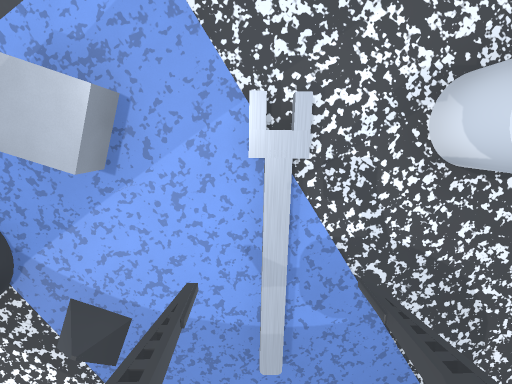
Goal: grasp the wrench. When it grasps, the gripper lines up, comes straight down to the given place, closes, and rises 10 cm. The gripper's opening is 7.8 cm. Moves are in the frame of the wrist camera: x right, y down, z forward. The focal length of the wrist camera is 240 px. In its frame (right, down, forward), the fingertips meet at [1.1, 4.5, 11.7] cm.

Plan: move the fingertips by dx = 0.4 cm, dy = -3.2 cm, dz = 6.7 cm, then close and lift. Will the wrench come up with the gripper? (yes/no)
yes

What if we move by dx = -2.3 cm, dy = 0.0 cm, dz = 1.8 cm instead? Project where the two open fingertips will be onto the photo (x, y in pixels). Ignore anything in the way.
[164, 272] and [302, 269]

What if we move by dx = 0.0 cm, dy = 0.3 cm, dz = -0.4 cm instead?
[196, 297] and [361, 292]

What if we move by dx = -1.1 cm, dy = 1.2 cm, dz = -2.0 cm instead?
[158, 336] and [351, 331]
